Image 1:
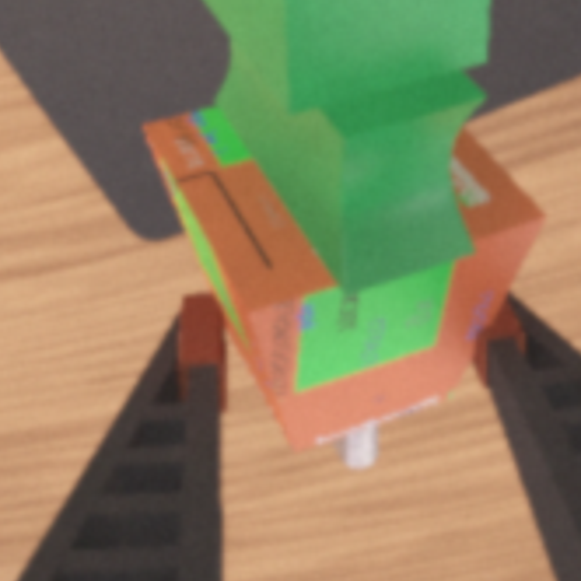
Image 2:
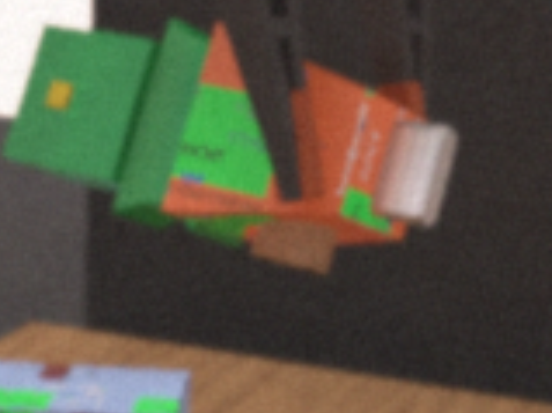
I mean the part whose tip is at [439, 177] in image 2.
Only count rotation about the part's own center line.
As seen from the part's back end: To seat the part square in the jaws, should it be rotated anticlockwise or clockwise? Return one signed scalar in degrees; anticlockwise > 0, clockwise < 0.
-19
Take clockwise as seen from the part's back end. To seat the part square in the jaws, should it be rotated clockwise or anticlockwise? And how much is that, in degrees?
19° clockwise
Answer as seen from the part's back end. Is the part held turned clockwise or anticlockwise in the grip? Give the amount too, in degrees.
19° anticlockwise
